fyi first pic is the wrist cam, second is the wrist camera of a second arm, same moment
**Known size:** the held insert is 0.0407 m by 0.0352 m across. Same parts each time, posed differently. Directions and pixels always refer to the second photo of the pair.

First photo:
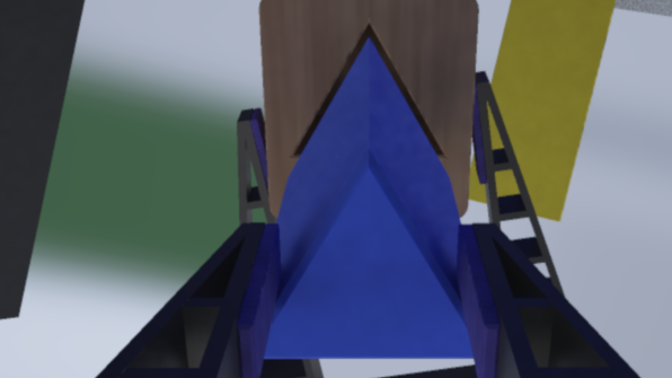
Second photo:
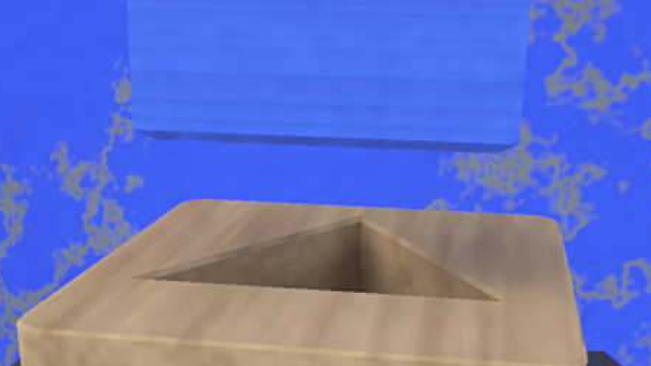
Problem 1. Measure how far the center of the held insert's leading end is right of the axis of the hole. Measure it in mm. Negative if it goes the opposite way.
0.0
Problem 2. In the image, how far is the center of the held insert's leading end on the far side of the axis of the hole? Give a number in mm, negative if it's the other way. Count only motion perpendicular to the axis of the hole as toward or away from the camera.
0.0

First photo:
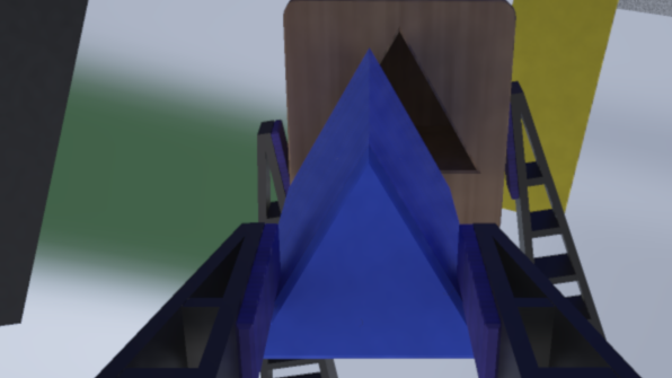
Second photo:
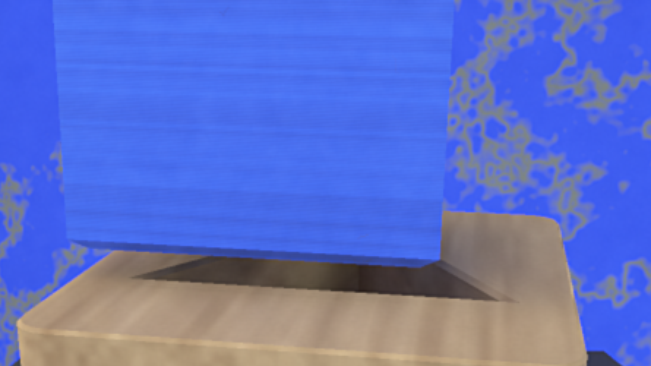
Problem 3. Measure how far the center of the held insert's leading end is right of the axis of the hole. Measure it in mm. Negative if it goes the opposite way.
-7.6
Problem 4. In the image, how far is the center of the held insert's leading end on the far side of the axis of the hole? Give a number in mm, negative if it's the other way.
-1.6

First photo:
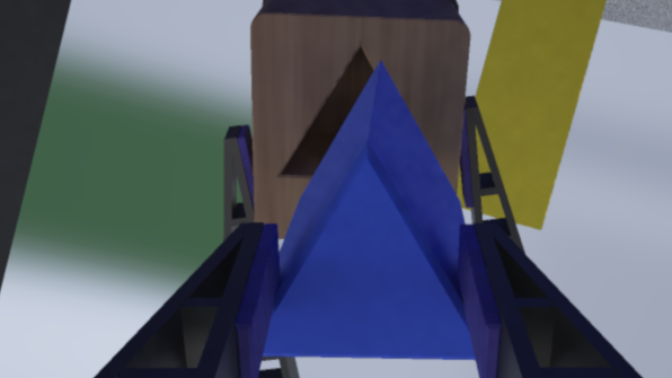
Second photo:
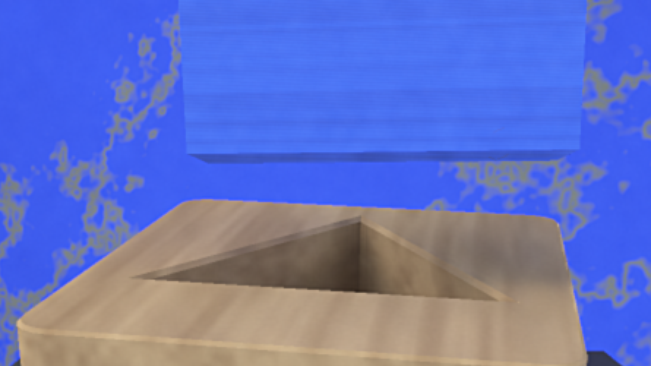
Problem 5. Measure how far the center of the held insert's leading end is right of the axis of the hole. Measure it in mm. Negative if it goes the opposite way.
5.7
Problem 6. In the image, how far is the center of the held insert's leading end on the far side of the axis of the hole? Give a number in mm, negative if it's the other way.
-0.9

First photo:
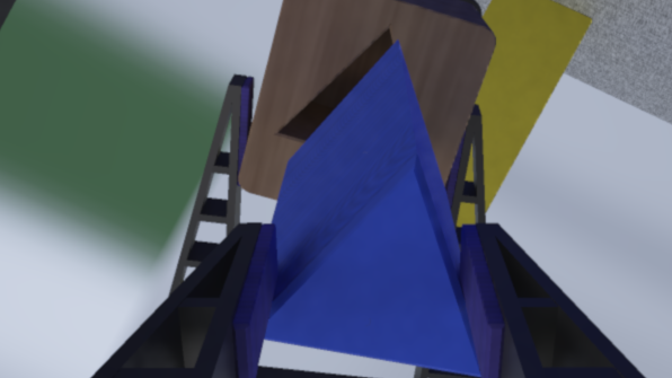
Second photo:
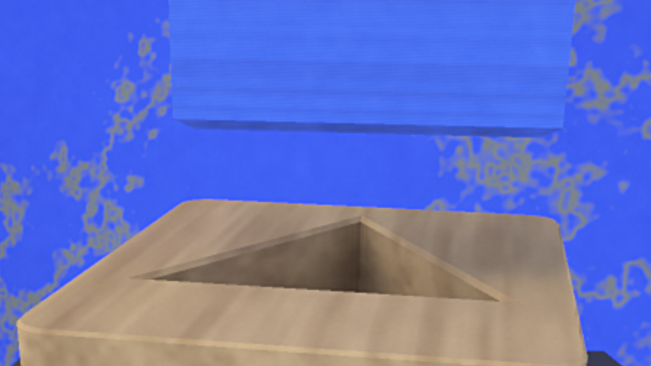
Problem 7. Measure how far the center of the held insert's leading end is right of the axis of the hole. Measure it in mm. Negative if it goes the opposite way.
3.6
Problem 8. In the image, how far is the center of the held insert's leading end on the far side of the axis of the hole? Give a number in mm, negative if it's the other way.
1.1
